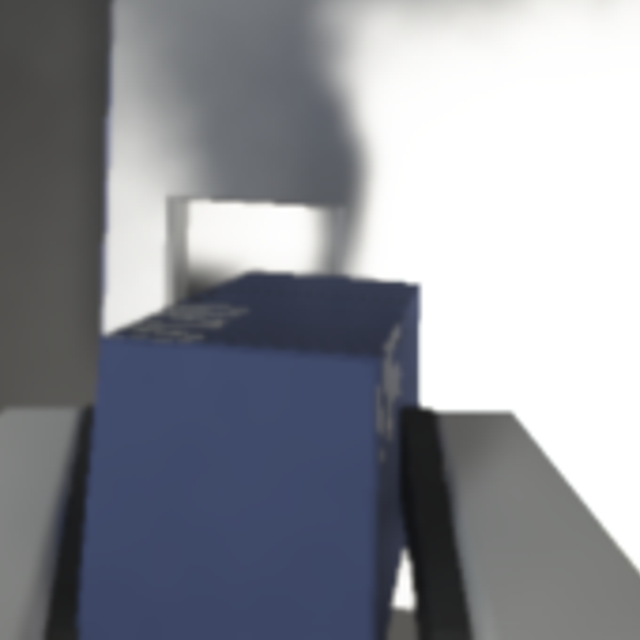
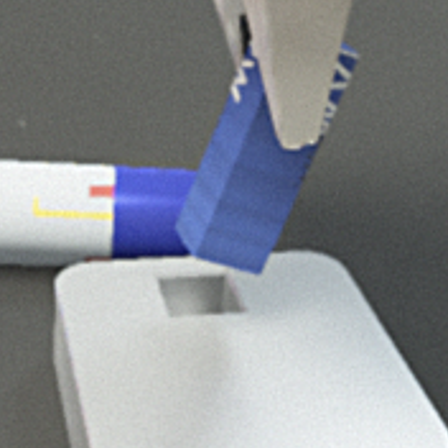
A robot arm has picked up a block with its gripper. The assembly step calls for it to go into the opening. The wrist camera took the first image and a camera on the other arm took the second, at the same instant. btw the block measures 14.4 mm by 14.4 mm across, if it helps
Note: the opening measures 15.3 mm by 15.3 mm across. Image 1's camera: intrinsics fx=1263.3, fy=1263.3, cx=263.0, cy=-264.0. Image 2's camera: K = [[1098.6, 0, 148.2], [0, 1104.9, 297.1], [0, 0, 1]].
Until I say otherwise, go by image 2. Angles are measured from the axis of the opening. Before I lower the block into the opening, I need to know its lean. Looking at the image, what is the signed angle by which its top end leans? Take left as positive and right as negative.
-17°

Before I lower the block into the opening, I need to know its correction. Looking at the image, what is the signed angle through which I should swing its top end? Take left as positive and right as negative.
17°

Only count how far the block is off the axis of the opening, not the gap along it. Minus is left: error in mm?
3 mm

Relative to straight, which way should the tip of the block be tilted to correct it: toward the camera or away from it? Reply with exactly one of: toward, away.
away

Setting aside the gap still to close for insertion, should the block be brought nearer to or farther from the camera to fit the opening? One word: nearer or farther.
farther

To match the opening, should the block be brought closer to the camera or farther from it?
Farther
